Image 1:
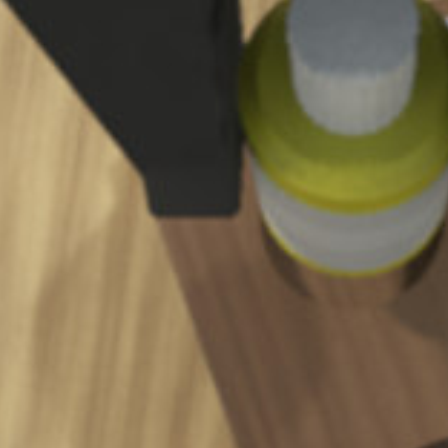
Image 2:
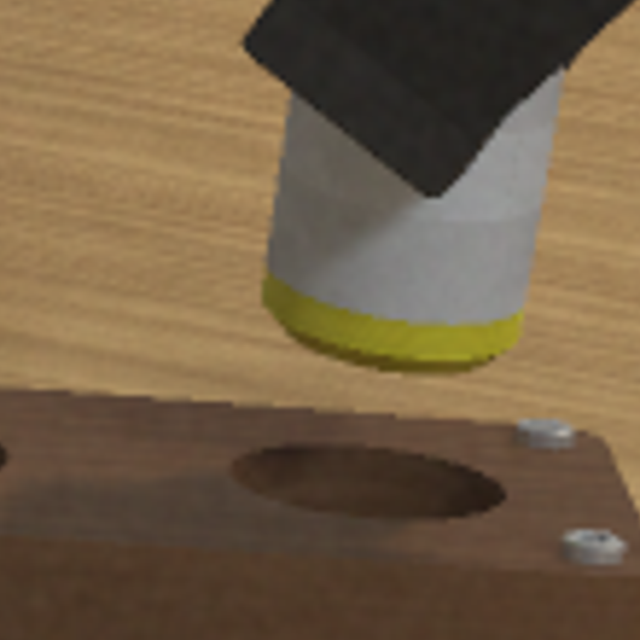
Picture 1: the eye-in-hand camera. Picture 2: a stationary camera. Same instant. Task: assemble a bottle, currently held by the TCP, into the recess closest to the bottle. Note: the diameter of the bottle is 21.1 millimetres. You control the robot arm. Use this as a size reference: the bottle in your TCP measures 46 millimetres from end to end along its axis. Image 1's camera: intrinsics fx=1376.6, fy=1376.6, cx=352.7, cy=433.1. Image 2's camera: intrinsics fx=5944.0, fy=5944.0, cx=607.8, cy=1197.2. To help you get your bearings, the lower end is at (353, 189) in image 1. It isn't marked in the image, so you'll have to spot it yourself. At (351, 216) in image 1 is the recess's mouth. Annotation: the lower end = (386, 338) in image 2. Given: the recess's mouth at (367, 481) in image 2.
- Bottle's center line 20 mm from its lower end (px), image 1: (353, 129)
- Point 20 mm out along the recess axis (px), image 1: (340, 180)
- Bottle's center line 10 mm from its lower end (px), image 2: (405, 219)
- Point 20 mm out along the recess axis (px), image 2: (389, 240)
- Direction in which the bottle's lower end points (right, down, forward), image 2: [-0.17, 0.89, 0.43]
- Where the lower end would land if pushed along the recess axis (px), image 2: (372, 485)
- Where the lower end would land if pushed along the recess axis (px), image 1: (359, 211)
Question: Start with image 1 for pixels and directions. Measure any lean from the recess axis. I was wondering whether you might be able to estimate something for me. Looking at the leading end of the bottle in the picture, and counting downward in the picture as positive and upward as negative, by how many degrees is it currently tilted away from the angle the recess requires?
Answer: +5°
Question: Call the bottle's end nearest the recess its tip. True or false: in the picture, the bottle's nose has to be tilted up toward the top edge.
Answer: True
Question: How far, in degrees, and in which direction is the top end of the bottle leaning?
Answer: 4° to the right
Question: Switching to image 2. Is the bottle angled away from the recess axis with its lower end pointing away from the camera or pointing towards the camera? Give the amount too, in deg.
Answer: 5 deg away
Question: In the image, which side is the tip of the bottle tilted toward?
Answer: Left
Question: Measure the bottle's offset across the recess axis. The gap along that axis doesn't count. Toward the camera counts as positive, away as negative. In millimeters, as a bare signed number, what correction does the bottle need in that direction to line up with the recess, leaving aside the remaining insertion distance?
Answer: -1
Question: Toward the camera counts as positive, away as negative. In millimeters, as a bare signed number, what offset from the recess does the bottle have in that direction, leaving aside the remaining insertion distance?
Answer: 1
